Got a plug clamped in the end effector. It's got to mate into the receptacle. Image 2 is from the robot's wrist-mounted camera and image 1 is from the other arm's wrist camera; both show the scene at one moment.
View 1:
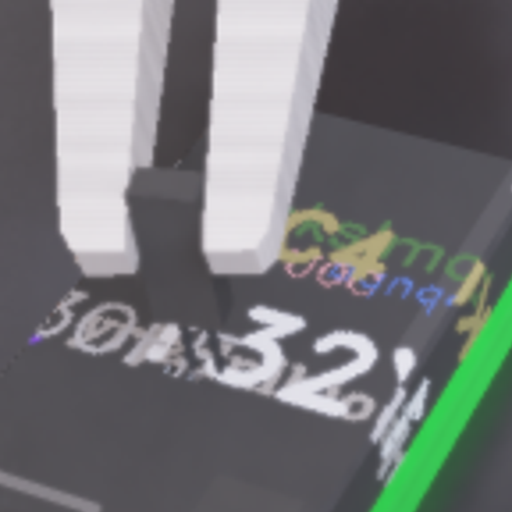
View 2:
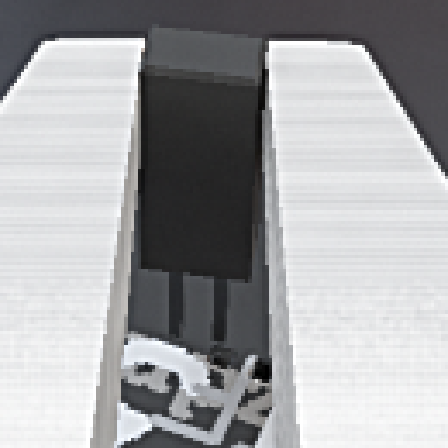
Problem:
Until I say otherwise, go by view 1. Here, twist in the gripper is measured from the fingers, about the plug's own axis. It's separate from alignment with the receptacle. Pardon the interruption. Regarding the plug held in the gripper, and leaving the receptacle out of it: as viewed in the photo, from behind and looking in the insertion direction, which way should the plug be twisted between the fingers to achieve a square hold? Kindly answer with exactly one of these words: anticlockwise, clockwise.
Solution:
anticlockwise
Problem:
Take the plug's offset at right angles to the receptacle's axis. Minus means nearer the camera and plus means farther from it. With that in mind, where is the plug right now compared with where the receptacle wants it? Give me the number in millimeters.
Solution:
-1.7 mm
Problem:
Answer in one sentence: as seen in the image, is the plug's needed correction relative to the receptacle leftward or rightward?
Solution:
Its needed correction is leftward.
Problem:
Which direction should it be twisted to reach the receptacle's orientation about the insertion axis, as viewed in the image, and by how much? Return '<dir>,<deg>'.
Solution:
clockwise,13
